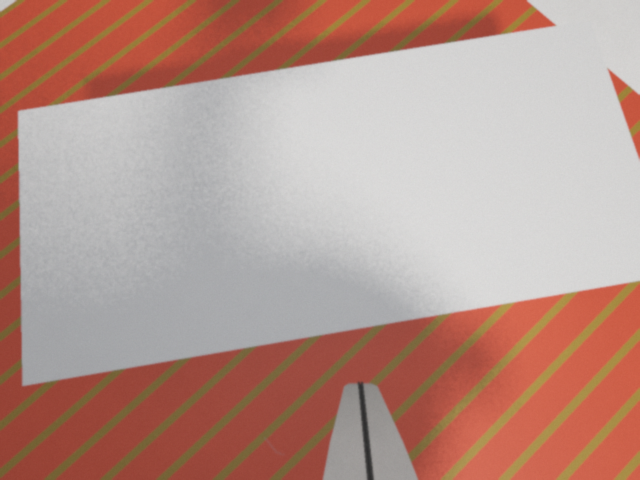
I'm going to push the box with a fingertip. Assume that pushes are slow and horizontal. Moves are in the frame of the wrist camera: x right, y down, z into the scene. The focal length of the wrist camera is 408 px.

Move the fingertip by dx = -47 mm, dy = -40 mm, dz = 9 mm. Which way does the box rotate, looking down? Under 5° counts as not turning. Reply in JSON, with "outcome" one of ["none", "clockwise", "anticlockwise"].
{"outcome": "clockwise"}

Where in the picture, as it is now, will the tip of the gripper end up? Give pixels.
(199, 247)

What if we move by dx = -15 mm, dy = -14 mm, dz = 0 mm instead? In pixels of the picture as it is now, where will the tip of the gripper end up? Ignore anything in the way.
(305, 341)
